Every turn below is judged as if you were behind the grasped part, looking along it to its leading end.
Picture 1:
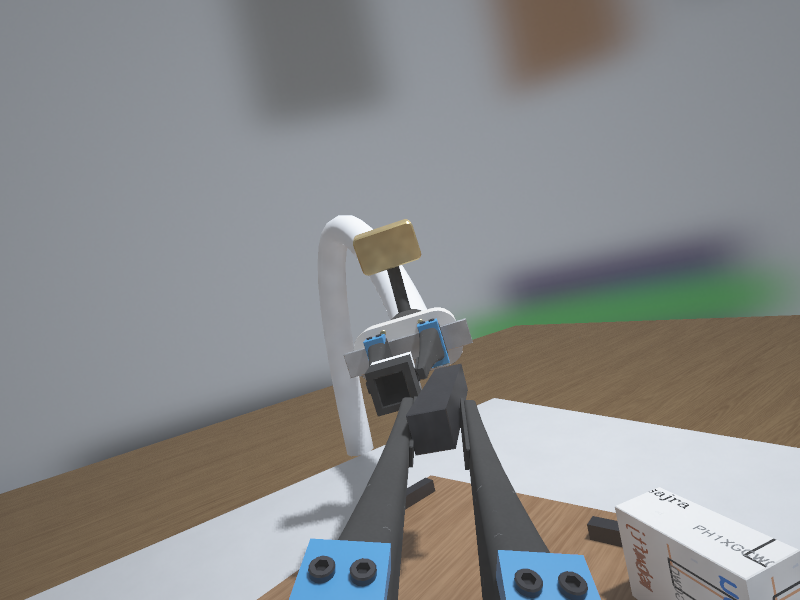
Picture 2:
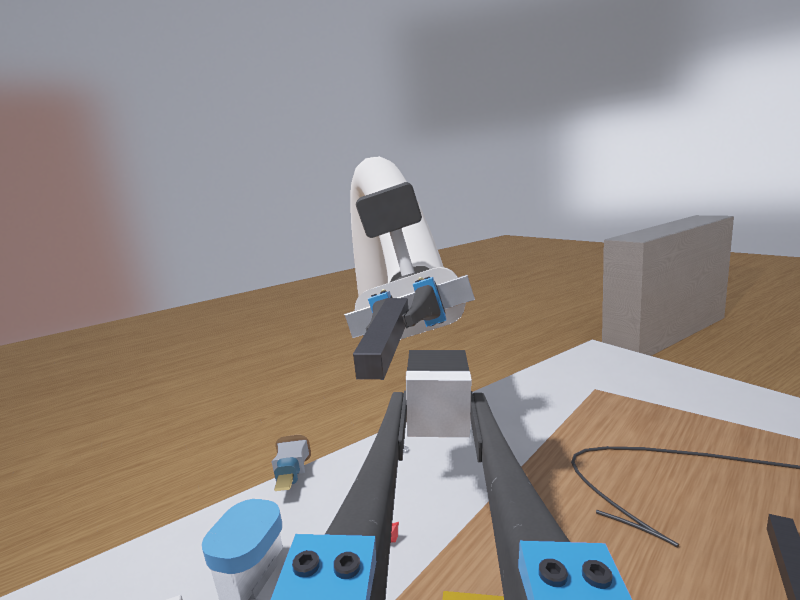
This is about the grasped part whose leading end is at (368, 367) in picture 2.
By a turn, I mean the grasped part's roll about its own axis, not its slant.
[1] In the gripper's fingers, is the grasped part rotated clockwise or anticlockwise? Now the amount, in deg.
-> 15° anticlockwise
